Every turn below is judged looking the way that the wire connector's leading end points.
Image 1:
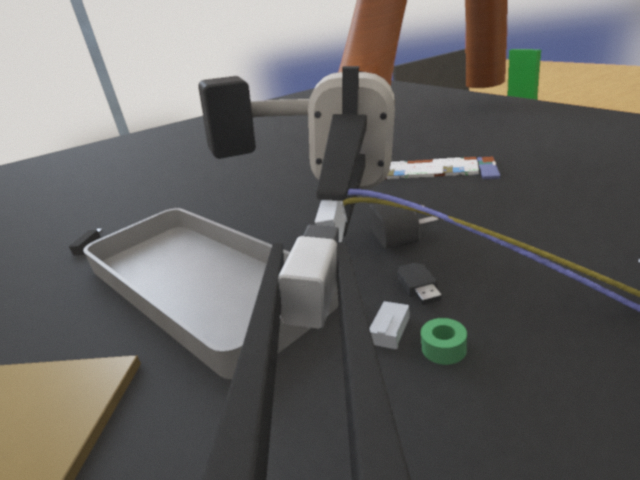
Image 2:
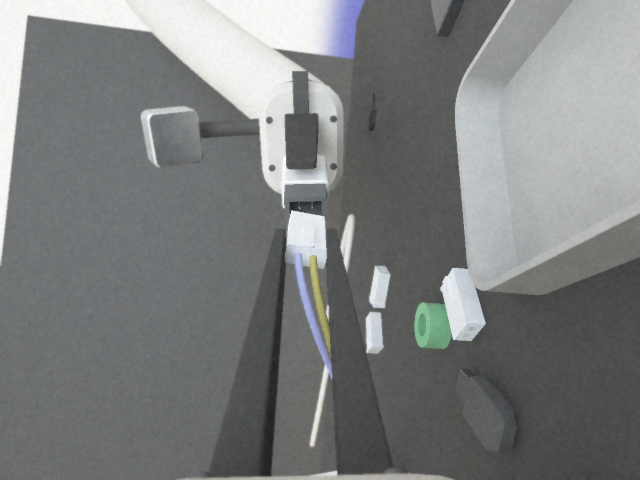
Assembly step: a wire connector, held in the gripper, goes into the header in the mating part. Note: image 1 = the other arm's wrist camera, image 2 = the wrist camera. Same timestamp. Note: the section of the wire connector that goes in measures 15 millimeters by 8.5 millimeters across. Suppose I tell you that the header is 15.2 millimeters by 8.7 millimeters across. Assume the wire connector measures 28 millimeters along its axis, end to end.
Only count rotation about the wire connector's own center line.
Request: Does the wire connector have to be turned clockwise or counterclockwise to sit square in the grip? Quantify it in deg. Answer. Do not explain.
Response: Counterclockwise, 13°
